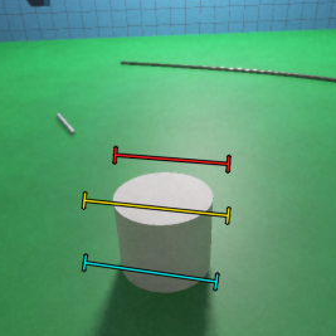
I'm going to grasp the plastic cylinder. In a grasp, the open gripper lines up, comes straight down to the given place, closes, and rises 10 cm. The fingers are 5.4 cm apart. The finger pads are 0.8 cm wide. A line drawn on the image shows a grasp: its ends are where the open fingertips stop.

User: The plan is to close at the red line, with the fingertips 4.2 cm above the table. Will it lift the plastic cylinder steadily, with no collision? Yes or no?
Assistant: No
